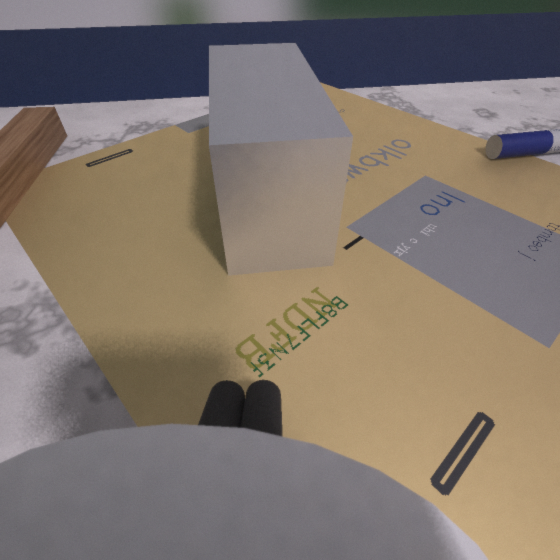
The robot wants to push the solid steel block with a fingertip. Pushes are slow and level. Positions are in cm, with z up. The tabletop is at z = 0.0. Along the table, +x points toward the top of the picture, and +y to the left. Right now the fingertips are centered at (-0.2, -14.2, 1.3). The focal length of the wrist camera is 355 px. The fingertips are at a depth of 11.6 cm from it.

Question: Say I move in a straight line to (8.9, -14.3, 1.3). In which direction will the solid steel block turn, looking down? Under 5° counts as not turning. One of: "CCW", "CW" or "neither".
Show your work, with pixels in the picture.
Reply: The push goes from (245, 402) to (259, 228).
In the picture, it goes mostly up.
The center of mass is at (265, 145). Projected to the push's height, it's at (266, 178).
The push's line passes through the center of mass.
Pushing up, through the center of mass, slides it with almost no turn.
Answer: neither

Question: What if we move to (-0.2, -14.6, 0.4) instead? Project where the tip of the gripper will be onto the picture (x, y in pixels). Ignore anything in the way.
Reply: (259, 414)

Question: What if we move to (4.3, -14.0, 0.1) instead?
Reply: (248, 315)
